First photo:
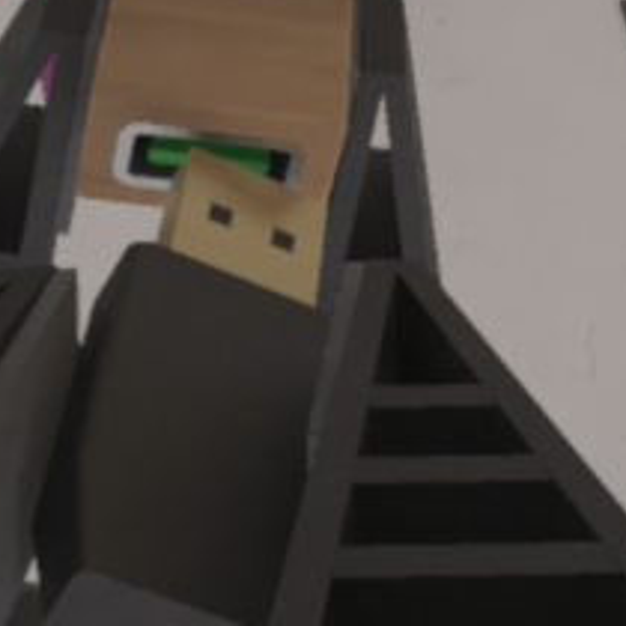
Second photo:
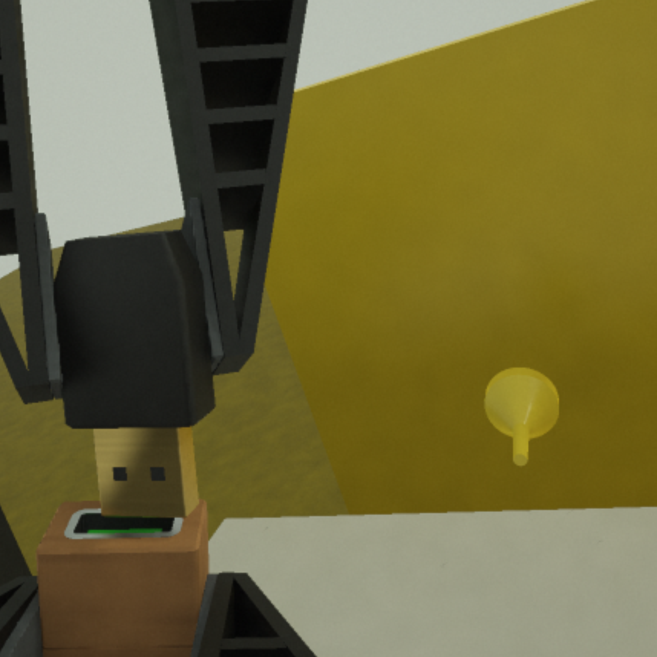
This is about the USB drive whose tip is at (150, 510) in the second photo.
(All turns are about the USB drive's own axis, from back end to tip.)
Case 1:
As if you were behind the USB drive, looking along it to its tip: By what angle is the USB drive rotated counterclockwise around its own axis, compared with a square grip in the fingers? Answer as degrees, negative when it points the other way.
-30
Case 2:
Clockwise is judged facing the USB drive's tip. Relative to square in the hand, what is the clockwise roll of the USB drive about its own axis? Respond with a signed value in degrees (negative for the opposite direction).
-30
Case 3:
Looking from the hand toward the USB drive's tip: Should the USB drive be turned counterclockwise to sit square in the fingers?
Yes
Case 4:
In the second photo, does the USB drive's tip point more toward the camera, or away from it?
Away
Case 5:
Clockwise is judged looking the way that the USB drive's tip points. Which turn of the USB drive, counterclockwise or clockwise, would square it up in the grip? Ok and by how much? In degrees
Counterclockwise, 30 degrees
